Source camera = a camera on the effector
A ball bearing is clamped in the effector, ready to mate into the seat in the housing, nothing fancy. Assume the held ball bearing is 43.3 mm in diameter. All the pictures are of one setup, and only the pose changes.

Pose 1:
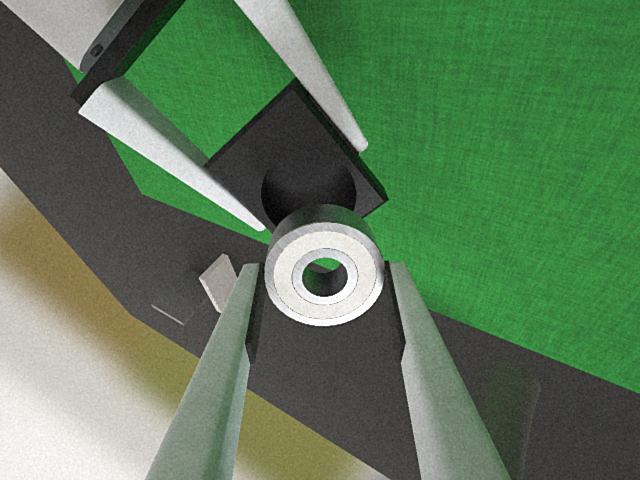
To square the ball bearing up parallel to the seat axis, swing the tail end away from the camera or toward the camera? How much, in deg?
Away, 3.7 deg
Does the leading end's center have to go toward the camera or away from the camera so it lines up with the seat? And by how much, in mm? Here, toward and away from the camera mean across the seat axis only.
Toward, 11.7 mm
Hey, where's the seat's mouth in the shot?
(308, 197)
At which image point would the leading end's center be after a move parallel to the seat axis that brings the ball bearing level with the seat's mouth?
(322, 220)

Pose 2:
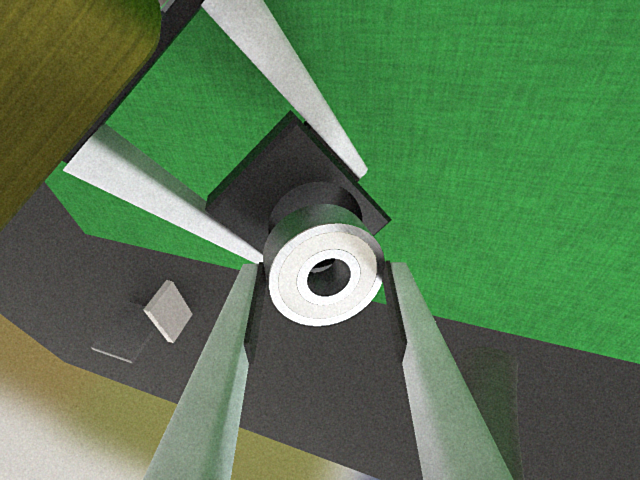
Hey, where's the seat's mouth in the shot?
(316, 227)
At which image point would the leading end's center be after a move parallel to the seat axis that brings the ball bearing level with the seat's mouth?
(307, 229)

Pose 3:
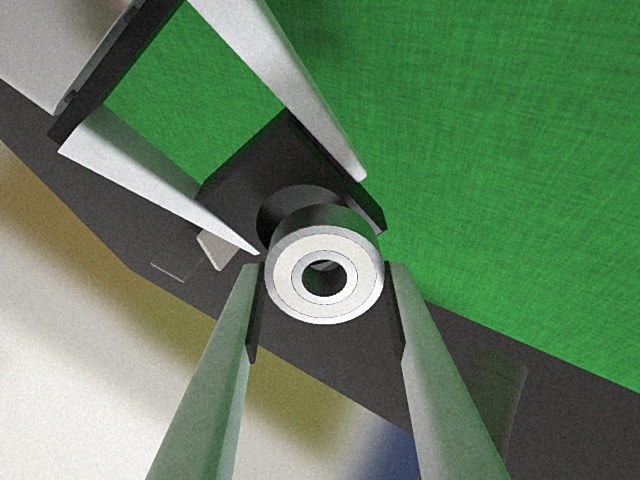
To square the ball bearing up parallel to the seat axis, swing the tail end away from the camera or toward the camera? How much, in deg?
Away, 7.6 deg
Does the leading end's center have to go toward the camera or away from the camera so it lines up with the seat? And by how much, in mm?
Away, 1.7 mm
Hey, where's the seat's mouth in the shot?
(305, 228)
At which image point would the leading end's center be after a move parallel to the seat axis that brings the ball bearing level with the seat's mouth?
(323, 225)

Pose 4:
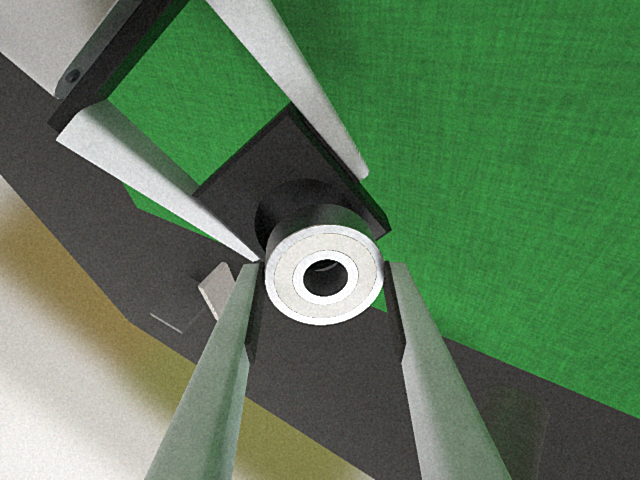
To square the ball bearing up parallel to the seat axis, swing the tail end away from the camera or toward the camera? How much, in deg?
Toward, 0.3 deg
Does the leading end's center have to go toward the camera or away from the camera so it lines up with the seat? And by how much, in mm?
Toward, 4.2 mm
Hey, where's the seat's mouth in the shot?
(305, 227)
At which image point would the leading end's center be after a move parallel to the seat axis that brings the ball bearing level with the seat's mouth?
(321, 237)

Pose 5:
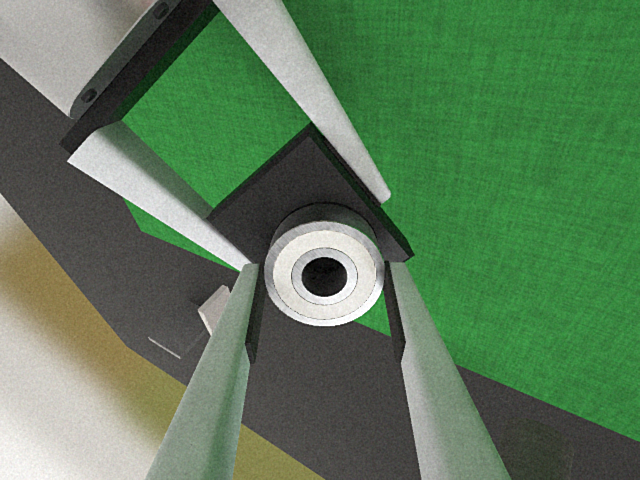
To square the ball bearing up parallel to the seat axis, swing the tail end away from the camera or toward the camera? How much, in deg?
Away, 0.1 deg
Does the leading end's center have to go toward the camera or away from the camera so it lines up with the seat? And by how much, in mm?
0.0 mm
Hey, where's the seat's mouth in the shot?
(324, 252)
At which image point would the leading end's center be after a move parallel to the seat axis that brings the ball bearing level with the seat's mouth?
(324, 252)

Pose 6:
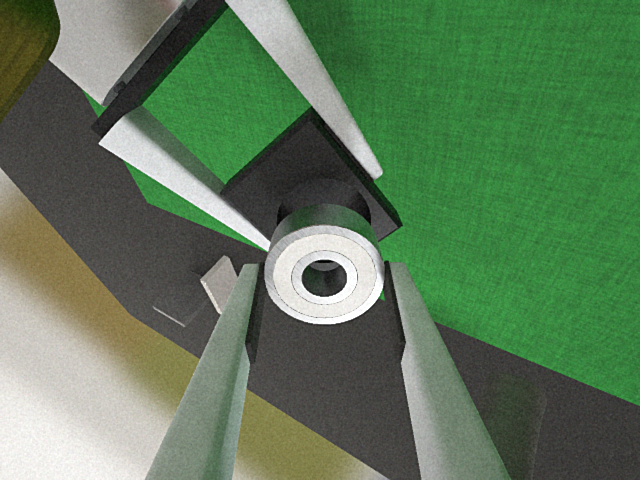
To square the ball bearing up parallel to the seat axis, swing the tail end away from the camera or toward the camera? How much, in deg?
0.0 deg
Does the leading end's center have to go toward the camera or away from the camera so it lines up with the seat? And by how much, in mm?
0.0 mm
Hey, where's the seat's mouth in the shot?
(323, 223)
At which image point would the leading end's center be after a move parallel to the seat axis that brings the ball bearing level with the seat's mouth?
(323, 223)

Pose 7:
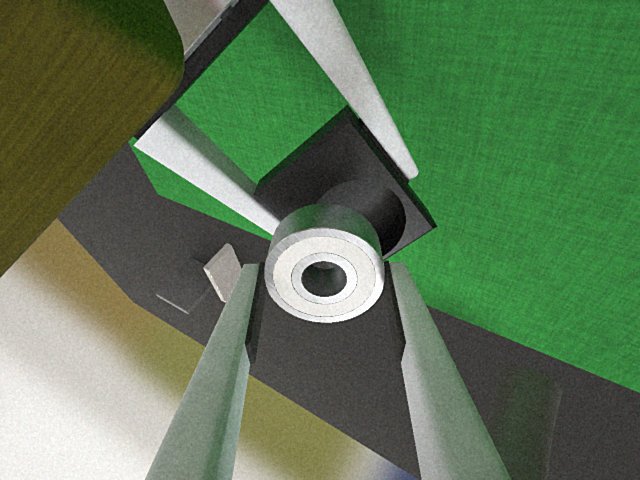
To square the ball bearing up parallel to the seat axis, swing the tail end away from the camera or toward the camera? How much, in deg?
Toward, 1.2 deg
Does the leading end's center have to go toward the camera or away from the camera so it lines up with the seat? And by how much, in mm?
Away, 3.1 mm
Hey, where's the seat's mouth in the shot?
(357, 224)
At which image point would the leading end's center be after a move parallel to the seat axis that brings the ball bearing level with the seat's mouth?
(324, 222)

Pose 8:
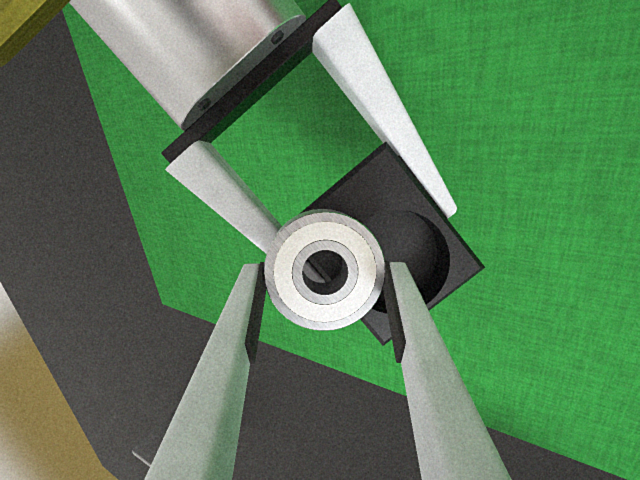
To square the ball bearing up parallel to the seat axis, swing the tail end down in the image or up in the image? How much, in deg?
Down, 0.2 deg
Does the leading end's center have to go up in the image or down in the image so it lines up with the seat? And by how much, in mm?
Down, 0.7 mm
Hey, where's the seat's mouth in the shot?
(396, 263)
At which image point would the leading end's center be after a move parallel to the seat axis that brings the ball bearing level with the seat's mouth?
(322, 261)
